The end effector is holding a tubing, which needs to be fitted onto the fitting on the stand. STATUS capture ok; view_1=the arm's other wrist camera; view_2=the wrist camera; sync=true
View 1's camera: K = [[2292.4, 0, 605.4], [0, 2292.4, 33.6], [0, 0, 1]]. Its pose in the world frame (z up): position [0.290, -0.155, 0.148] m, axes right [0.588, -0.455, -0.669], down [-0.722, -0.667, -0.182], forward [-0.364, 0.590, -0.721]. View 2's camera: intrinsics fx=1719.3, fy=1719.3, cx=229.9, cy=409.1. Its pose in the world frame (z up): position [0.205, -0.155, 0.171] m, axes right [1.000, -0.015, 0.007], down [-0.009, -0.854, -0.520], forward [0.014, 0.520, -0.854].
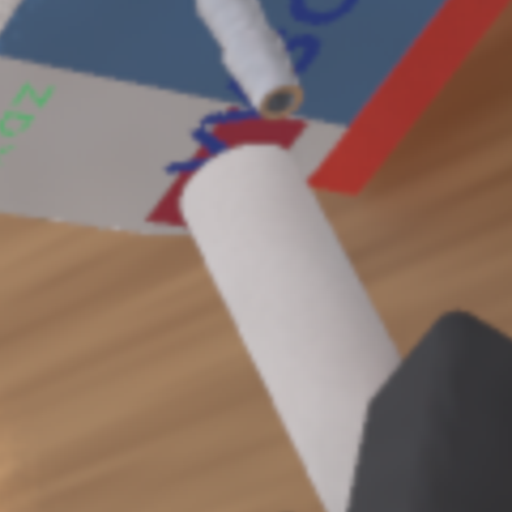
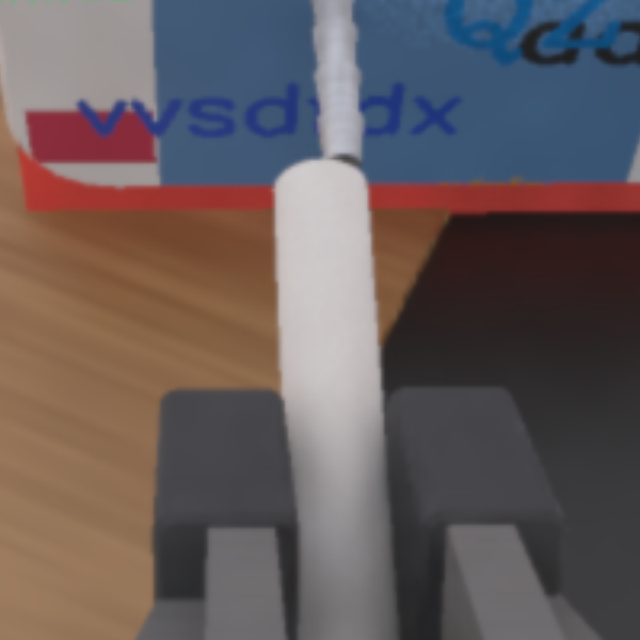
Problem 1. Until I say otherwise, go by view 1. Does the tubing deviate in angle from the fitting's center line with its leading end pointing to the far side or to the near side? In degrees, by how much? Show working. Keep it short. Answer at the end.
If it were straight, the tubing would be seen about 52° from end-on
It's seen about 52° from end-on
Its back end leans 52 - 52 = 0°
Answer: 0 degrees
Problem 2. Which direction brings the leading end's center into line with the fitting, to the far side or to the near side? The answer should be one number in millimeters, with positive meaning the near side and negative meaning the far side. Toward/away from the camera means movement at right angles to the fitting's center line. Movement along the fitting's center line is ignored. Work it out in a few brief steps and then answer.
View 1: leading end at [238, 184], fitting at [280, 102]
View 2: leading end at [320, 186], fitting at [343, 165]
Let g be the gap along the axis, d the offset away from view 1's camera, and s the offset to the right in view 1
s ≈ -5.0 mm
In view 1 it looks 3.4 mm out along the axis: 0.78 g + 0.63 d + 0.01 s = 3.4
In view 2 it looks -2.0 mm across the axis (right is positive): -0.69 d + 0.72 s = -2.0
Solving: g = 6.3 mm, d = -2.3 mm
Answer: -2.3
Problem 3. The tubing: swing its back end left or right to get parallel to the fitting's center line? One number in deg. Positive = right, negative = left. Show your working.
Leading end at [238, 184]
10 mm back along its center line: [295, 298]
If it were straight, that would be at [295, 298]
The difference has a component of 0.0 px left
At about 16.29 px/mm, that's 0.0 / 16.29 = 0.0 mm
Its back end leans asin(0.0 / 10) = 0° that way
Answer: 0
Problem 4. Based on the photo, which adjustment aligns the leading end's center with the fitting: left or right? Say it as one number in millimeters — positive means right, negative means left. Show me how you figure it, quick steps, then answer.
Leading end at [238, 184], fitting at [280, 102]
Gap along the axis ≈ 6.3 mm
Pushed straight on, it lands at [203, 117]
Its miss has a component of 75.4 px left
Scale that way ≈ 15.09 px/mm
Offset = 75.4 / 15.09 = 5.0 mm
Answer: +5.0
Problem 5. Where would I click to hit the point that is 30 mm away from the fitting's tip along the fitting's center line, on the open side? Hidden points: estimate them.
[466, 444]
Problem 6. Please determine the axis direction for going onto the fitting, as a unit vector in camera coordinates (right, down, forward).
[-0.45, -0.67, 0.59]
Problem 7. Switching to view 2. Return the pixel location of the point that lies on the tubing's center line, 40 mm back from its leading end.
[343, 614]
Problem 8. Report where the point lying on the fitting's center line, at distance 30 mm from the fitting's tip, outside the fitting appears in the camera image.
[361, 454]
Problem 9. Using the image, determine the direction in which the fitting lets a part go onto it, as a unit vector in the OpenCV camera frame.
[-0.02, -0.85, 0.52]
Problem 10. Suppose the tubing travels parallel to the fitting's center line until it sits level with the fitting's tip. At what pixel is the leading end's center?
[317, 129]
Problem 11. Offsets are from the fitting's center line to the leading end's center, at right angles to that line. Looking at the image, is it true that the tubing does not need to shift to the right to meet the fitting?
No
